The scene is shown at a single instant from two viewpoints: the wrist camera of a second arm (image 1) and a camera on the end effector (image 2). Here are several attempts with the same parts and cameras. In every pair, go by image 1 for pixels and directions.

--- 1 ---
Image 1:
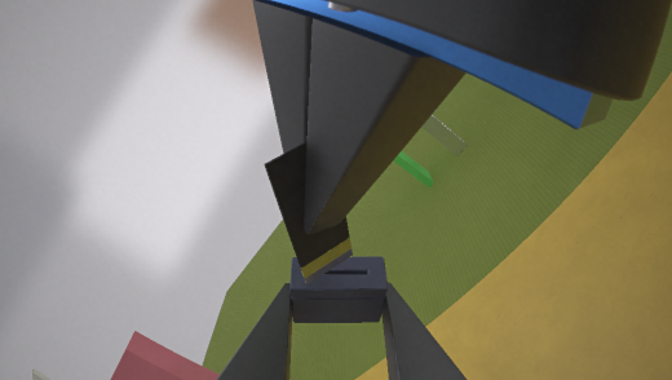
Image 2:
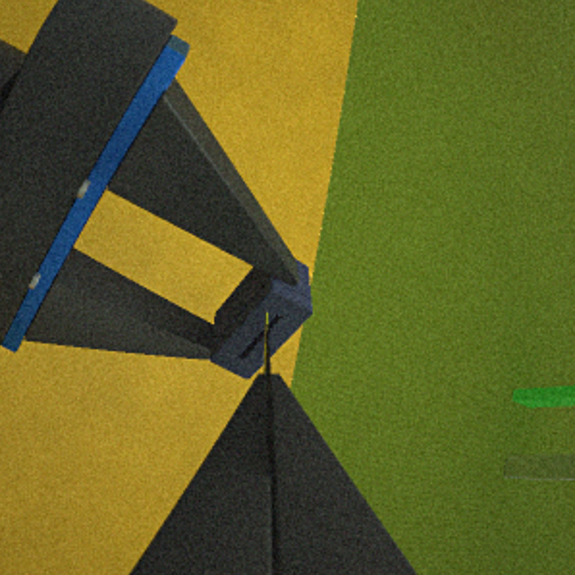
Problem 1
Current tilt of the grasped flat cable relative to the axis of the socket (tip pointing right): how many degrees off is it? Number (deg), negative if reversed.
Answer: 9.0
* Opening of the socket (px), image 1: (338, 272)
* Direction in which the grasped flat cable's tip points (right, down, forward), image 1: [0.16, 0.68, 0.72]

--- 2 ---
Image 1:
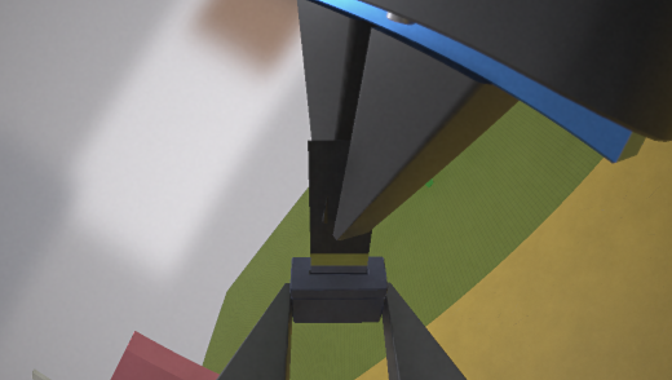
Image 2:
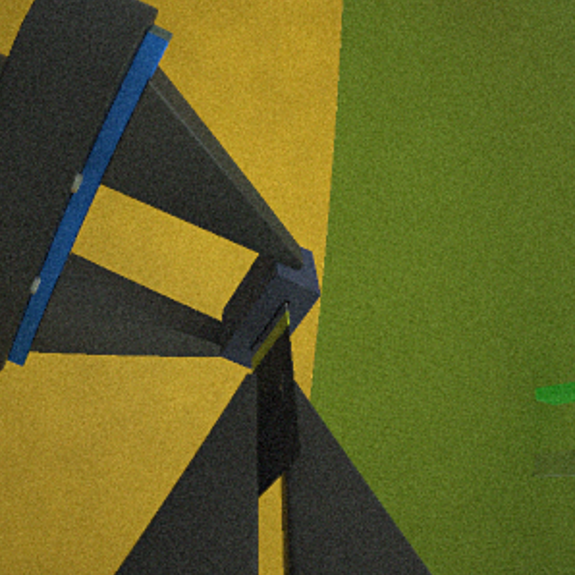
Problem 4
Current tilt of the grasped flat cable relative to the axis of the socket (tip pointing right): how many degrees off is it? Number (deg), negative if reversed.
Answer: 0.0
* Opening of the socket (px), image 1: (338, 272)
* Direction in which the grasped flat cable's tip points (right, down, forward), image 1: [0.00, 0.74, 0.68]

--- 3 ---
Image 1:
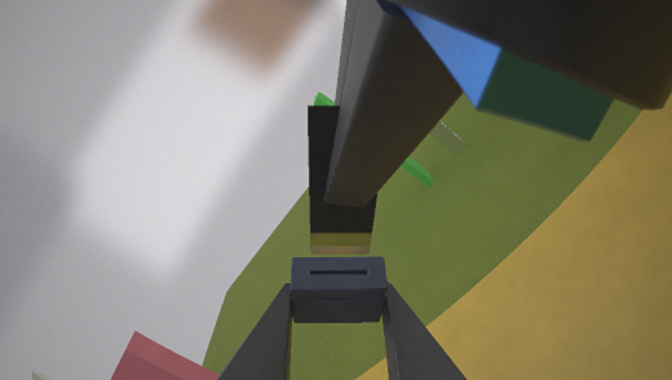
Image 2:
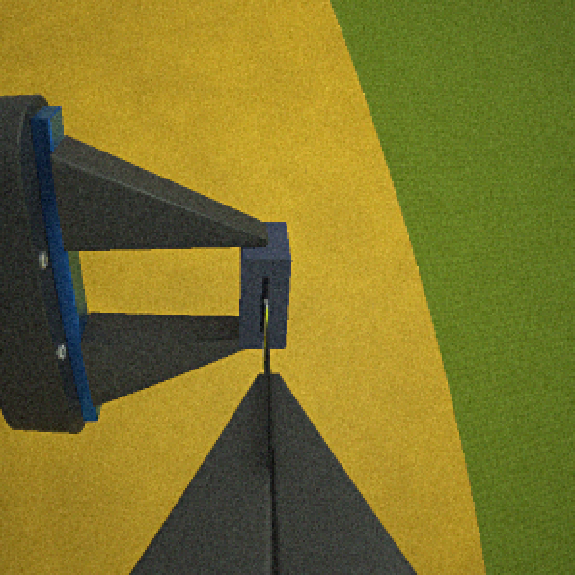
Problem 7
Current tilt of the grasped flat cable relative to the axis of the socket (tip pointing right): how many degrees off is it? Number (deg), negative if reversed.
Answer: 0.0
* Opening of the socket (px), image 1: (338, 272)
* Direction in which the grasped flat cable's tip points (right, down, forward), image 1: [0.00, 0.74, 0.68]

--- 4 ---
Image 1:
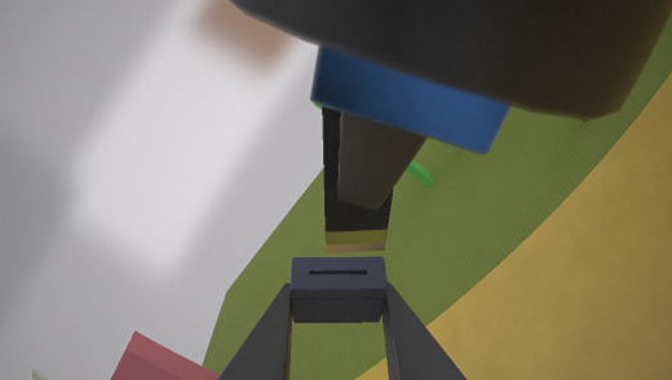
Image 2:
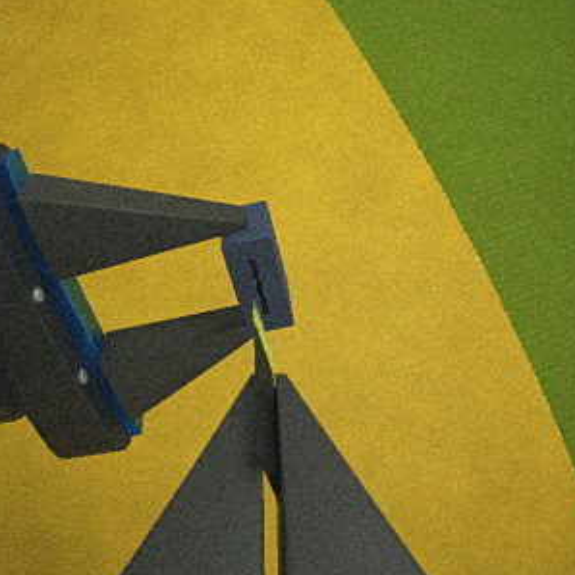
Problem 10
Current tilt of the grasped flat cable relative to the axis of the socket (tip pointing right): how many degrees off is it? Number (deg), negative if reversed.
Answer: 1.4
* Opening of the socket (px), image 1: (338, 272)
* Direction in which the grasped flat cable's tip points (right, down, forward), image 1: [0.03, 0.72, 0.69]

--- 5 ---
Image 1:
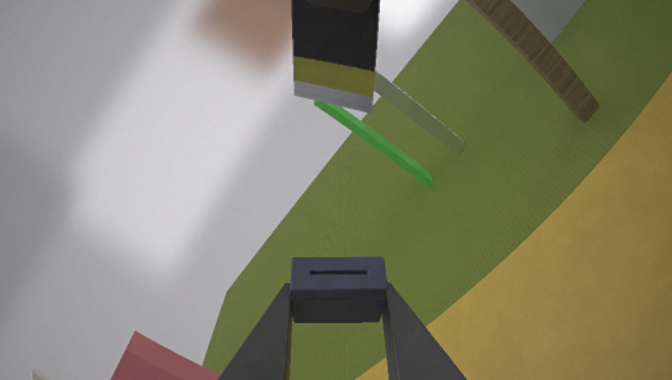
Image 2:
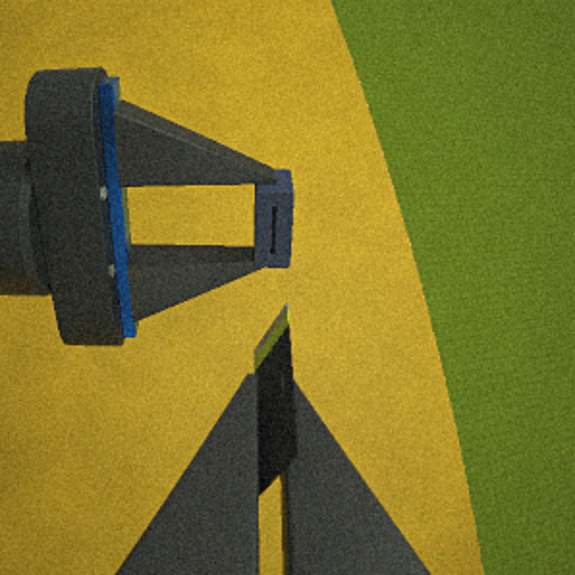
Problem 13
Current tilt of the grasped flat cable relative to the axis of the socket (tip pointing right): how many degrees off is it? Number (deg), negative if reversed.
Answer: 0.0
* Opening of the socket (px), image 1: (338, 272)
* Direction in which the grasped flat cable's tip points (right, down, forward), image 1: [0.00, 0.73, 0.68]

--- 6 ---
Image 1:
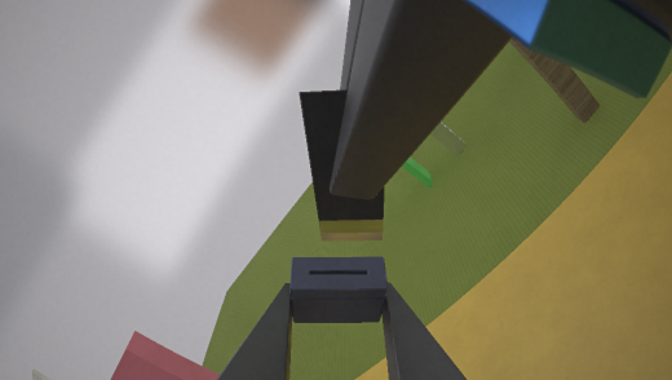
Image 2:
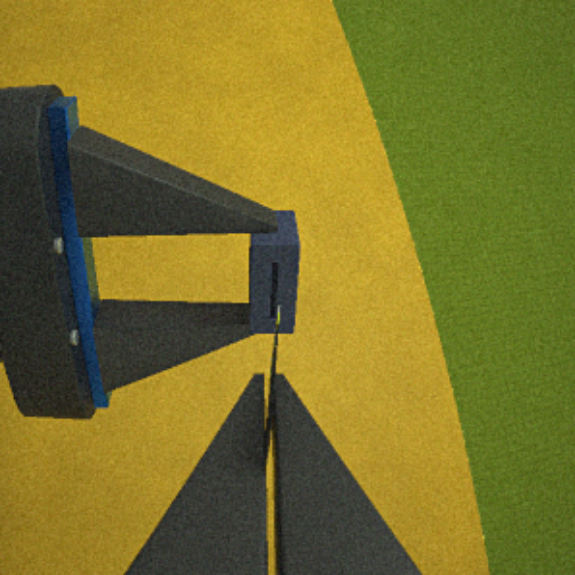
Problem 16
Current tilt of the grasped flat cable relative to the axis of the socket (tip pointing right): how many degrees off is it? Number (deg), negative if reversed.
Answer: 5.1
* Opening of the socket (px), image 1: (338, 272)
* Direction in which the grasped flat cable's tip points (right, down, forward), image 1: [0.10, 0.67, 0.73]
